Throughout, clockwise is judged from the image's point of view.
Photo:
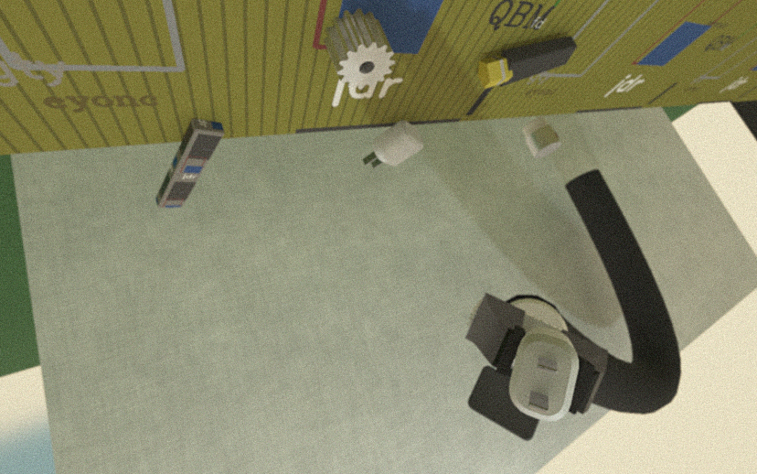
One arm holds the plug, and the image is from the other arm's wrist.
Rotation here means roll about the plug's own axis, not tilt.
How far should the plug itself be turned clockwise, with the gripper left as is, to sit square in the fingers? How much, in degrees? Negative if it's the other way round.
+10

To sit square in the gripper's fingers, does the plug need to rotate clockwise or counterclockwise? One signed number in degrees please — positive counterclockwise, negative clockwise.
-10
